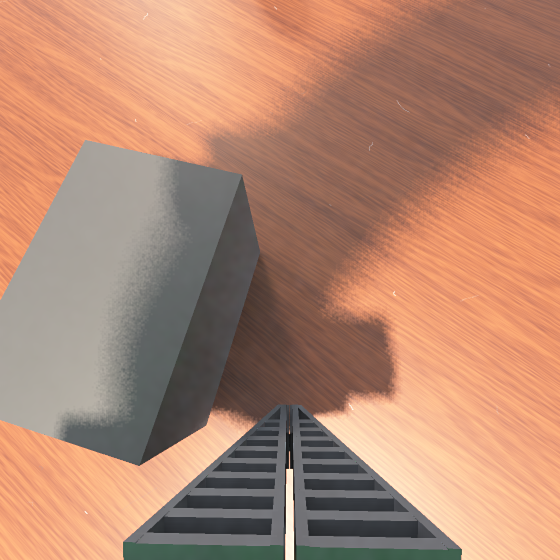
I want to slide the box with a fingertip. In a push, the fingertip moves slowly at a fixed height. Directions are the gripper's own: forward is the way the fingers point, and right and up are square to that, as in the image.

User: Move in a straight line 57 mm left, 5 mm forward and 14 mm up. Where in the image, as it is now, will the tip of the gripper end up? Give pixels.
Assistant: (173, 384)

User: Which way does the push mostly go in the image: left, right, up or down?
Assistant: left

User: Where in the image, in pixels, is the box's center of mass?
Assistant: (154, 302)

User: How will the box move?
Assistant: It slides, and turns clockwise by about 30° (seen from above).
